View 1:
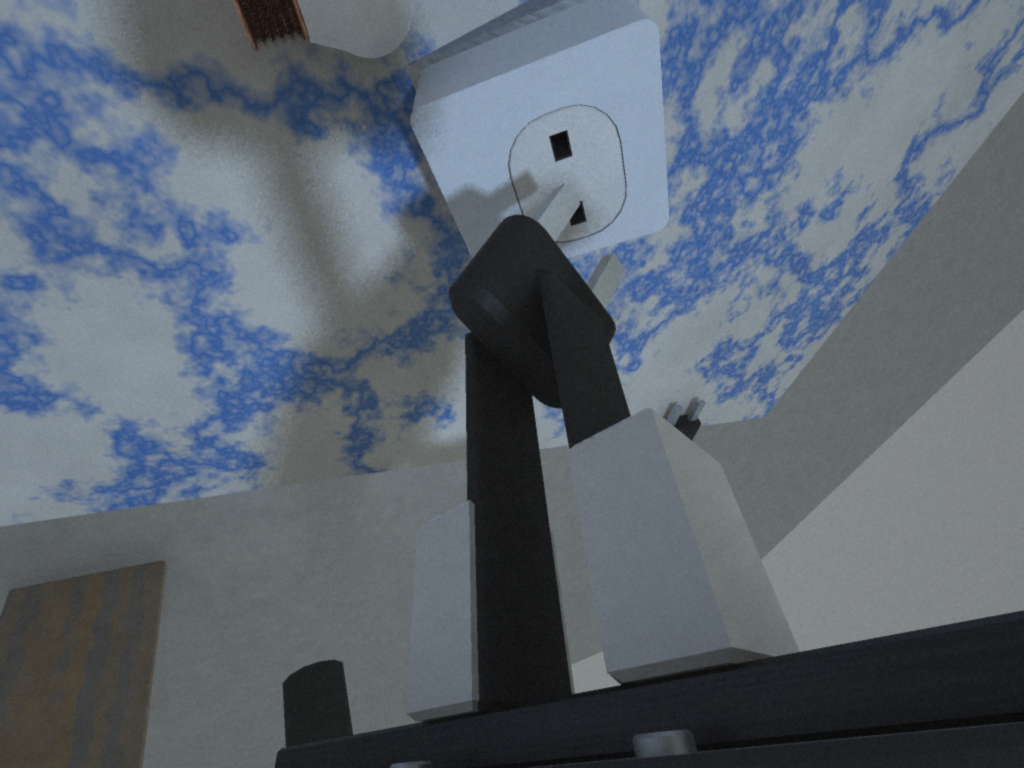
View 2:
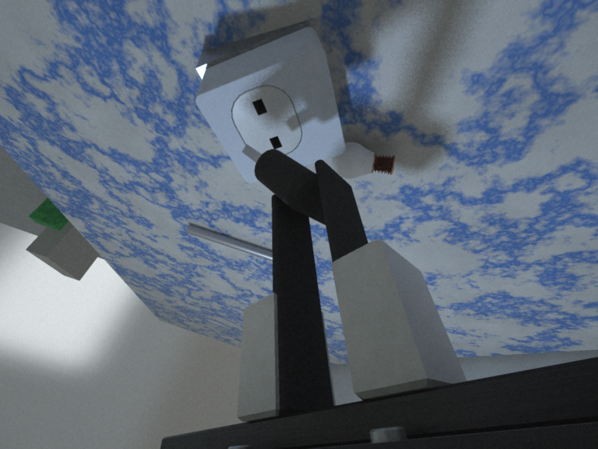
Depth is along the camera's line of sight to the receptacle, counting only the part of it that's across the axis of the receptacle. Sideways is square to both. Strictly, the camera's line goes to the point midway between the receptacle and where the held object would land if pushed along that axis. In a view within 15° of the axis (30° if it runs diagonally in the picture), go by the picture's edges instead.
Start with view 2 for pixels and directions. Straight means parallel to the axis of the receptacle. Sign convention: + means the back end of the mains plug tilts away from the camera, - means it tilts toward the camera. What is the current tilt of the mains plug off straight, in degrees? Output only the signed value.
-11.5
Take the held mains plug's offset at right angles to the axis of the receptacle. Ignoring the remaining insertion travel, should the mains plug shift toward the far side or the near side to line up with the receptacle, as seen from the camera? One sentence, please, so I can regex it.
It should shift toward the near side.
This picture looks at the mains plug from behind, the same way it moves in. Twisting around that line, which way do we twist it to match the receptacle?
Clockwise.
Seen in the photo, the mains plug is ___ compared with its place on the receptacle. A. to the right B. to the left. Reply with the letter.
B
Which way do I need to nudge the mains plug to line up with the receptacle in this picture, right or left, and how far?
Right, 1.8 mm
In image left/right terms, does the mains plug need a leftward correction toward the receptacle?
No
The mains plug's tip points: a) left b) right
a
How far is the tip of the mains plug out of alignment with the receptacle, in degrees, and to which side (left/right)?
30.0 degrees, left
